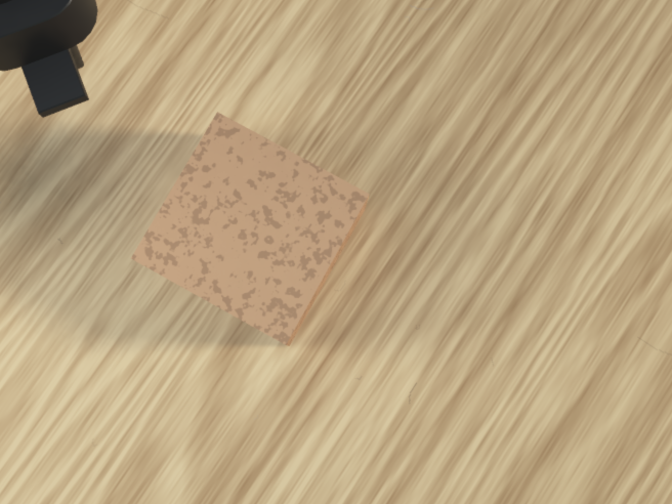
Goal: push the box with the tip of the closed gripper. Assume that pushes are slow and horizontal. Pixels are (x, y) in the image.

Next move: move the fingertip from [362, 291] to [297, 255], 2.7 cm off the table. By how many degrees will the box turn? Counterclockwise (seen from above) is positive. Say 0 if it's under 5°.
0
